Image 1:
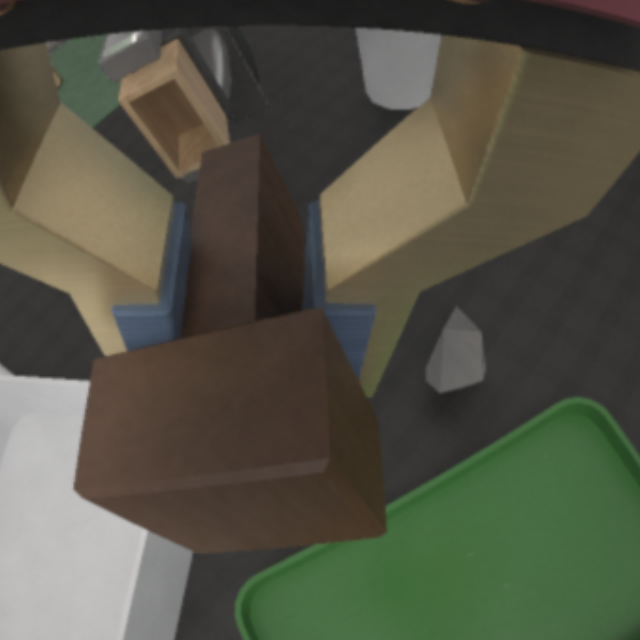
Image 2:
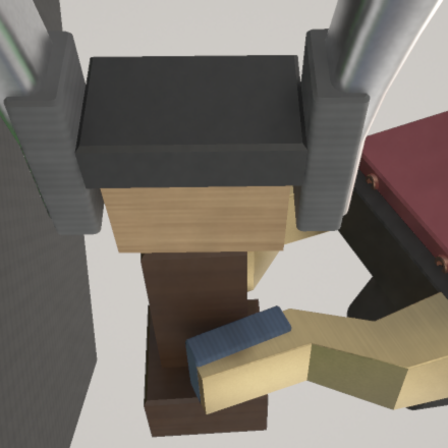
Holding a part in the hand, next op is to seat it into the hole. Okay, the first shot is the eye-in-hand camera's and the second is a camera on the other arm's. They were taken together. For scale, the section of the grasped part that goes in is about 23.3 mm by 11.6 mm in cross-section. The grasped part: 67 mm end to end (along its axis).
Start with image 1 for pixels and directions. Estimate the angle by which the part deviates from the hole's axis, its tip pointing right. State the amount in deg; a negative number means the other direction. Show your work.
Tip at (254, 182)
50 mm back along its center line: (247, 411)
If it were straight, that would be at (292, 401)
The difference has a component of 44.7 px left
At about 6.93 px/mm, that's 44.7 / 6.93 = 6.5 mm
Its back end leans asin(6.5 / 50) = 7° that way, so its tip points right
Answer: 7
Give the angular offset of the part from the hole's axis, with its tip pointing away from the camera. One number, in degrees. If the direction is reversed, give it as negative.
-2
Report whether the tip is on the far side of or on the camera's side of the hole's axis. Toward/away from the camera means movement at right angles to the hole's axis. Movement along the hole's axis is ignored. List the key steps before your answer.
Image 1: tip at (254, 182), hole at (176, 127)
Image 2: tip at (193, 234), hole at (201, 214)
Let g be the gap along the axis, d the offset away from image 1's camera, and s the offset to the right in image 1
s ≈ 15.7 mm
In image 1 it looks 11.2 mm out along the axis: 0.53 g + 0.84 d - 0.09 s = 11.2
In image 2 it looks -2.2 mm across the axis (right is positive): -0.95 d - 0.32 s = -2.2
Solving: g = 28.5 mm, d = -3.0 mm
Answer: Camera's side
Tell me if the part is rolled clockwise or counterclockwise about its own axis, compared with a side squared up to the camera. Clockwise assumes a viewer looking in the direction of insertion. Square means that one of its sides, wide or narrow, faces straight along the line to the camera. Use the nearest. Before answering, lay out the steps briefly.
Across its tip, its midline runs from (233, 189) to (276, 176)
Square to the camera, that would run from (231, 182) to (278, 183)
So it's rolled about 24° counterclockwise
Answer: Counterclockwise
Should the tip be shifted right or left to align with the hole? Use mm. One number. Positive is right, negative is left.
-15.7
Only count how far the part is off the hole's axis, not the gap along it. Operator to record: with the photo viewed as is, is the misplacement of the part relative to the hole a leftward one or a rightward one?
Rightward
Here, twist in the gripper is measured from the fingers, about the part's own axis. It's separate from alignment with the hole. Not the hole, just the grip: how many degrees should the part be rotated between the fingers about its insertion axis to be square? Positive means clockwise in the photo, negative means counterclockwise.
21°
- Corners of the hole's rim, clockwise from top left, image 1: (128, 102), (174, 78), (222, 151), (179, 171)
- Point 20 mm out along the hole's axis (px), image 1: (176, 176)
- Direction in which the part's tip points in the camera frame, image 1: [0.00, -0.87, 0.50]
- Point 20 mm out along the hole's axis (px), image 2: (206, 274)
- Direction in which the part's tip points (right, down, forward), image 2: [-0.01, -0.65, -0.76]
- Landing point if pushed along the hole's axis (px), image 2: (184, 146)
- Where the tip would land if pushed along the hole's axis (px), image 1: (242, 110)
